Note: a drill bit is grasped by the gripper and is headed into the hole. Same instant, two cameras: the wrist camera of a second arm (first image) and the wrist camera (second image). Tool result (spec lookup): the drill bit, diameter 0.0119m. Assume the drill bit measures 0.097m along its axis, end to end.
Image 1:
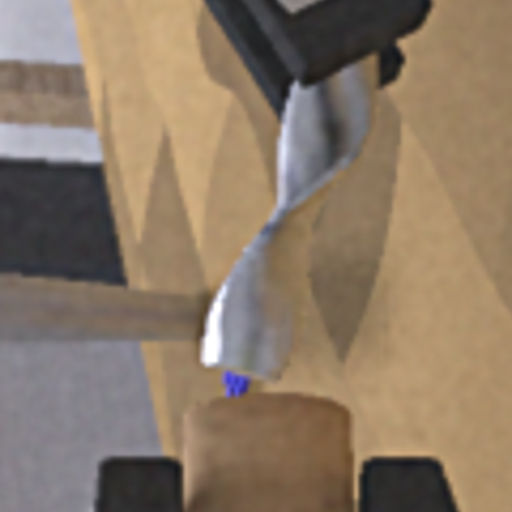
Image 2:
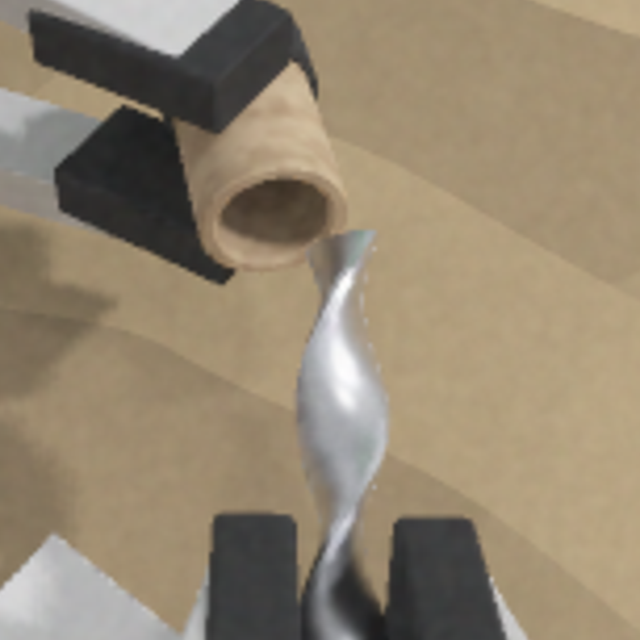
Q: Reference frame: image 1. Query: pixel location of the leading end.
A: (240, 372)
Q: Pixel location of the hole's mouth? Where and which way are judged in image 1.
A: (267, 415)
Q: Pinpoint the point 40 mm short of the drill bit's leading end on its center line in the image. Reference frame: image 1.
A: (338, 91)
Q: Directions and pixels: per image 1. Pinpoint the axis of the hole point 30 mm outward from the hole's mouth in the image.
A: (261, 189)
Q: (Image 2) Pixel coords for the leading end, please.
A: (341, 243)
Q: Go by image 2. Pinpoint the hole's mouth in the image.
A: (275, 223)
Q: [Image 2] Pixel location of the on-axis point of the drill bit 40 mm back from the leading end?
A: (342, 552)
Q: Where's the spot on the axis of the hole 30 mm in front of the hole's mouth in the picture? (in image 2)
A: (324, 403)
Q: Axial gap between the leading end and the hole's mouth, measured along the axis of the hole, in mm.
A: 7.6 mm
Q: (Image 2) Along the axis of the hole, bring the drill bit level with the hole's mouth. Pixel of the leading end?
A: (328, 201)
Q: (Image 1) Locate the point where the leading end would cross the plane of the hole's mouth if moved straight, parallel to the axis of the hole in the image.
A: (240, 429)
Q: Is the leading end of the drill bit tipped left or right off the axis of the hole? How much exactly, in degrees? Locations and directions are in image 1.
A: Left, 20.3 deg
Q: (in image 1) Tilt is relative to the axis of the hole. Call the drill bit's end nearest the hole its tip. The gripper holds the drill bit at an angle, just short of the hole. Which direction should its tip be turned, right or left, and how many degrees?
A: Right, 20.3 degrees
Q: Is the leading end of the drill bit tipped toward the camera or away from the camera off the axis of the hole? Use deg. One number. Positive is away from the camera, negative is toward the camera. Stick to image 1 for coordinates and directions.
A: 10.2
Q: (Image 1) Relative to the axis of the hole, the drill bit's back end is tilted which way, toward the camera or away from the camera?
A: Toward
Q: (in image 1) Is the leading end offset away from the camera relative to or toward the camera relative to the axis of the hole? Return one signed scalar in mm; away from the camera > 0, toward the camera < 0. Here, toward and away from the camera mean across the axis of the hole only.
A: 6.9
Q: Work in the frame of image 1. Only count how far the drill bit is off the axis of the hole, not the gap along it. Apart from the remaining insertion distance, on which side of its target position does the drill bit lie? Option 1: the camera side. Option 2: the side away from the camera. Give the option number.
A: 2
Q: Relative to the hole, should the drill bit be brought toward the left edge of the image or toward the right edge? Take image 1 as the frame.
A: It should be brought toward the right edge.
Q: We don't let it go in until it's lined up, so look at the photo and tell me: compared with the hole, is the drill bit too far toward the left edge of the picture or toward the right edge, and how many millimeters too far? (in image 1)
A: Toward the left edge, 3.3 mm
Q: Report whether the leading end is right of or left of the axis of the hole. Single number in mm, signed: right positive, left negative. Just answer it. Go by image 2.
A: 7.6
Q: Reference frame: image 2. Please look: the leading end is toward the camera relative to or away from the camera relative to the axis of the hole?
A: Toward
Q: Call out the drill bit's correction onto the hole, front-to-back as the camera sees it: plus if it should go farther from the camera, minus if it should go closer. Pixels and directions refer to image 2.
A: +1.1 mm
